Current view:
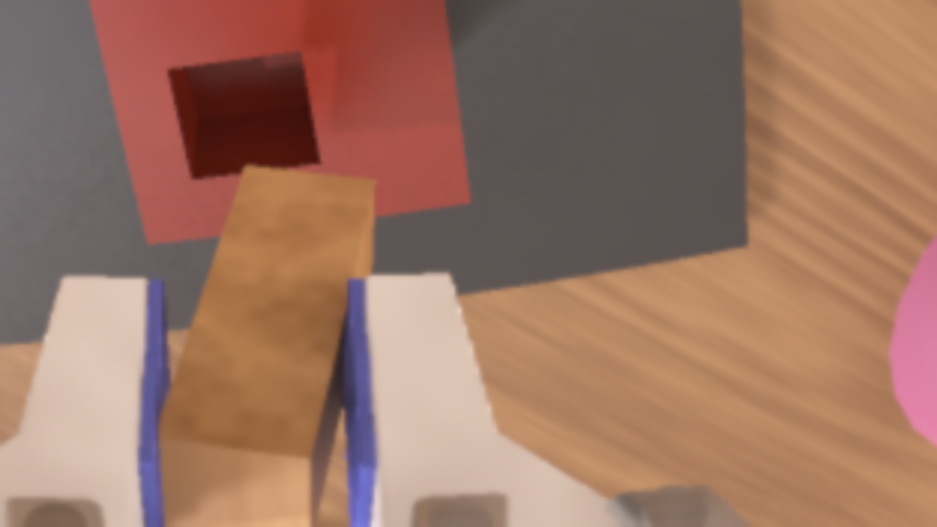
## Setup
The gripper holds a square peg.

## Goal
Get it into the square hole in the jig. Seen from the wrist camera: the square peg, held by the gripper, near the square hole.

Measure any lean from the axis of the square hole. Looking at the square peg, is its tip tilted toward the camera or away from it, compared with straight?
toward
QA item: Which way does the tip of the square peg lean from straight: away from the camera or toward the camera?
The tip leans 7° toward the camera.
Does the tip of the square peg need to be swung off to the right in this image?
No.
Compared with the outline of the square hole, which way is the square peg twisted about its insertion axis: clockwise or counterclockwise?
It's twisted clockwise.
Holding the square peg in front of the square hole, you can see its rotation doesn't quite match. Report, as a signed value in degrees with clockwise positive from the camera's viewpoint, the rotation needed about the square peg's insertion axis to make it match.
-9 degrees
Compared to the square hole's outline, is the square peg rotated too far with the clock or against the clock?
with
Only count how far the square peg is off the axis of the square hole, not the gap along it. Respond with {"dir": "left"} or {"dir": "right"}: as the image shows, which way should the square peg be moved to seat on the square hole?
{"dir": "left"}
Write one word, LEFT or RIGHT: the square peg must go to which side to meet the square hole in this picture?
LEFT
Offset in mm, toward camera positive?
-2.7 mm
